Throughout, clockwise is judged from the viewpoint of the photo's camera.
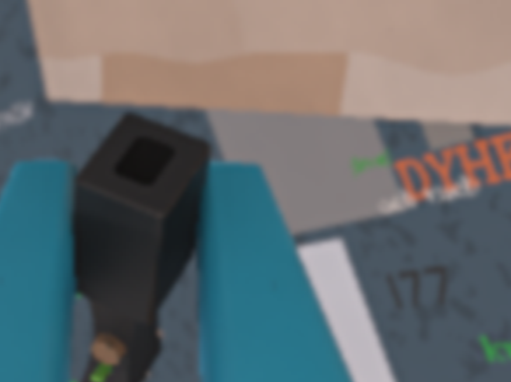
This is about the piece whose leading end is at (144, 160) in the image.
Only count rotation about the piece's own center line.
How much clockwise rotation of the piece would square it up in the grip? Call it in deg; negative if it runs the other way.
-26
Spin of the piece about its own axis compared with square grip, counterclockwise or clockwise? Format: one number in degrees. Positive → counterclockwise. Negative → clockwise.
-26
